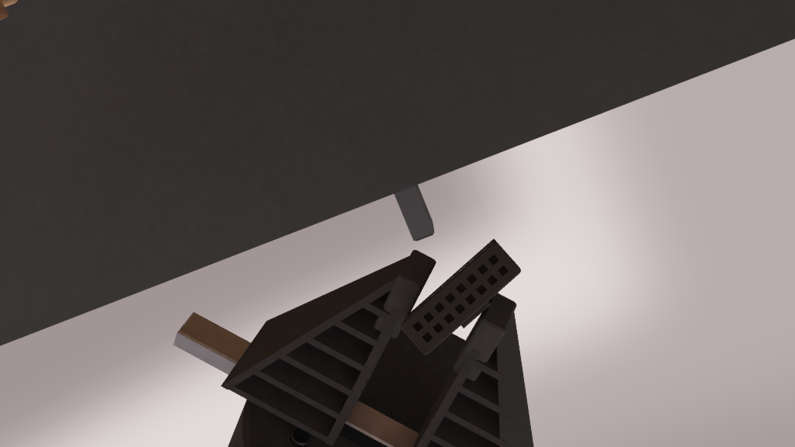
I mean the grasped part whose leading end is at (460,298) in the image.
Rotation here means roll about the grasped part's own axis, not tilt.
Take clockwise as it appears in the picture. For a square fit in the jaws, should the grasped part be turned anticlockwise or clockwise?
anticlockwise
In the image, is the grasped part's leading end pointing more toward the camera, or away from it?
toward
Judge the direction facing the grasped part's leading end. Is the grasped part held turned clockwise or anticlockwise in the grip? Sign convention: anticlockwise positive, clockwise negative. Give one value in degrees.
-21
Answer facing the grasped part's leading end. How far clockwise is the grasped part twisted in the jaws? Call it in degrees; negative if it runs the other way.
21
